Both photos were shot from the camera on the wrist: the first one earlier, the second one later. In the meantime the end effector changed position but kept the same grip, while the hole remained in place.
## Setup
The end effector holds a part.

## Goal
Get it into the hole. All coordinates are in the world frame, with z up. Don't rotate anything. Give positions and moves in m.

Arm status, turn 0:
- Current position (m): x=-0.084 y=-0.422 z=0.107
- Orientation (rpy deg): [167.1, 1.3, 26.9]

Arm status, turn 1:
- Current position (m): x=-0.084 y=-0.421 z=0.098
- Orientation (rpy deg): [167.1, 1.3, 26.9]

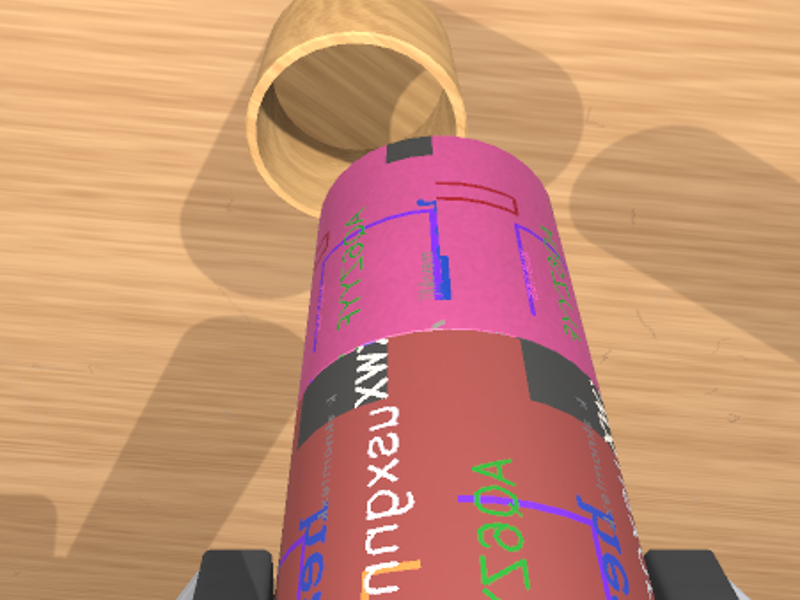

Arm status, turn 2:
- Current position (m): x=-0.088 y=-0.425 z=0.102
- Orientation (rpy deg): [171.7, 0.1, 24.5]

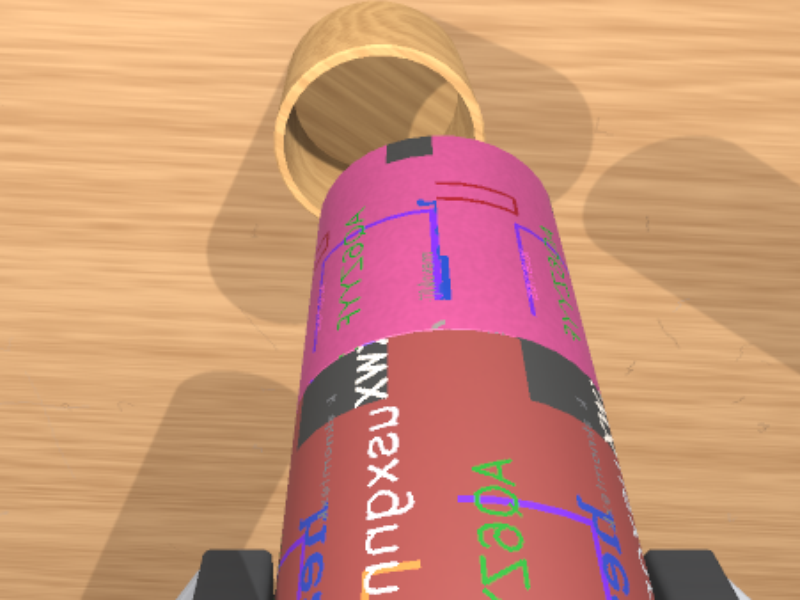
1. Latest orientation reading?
[171.7, 0.1, 24.5]
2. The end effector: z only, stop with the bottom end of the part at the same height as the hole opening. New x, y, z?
x=-0.088 y=-0.425 z=0.075
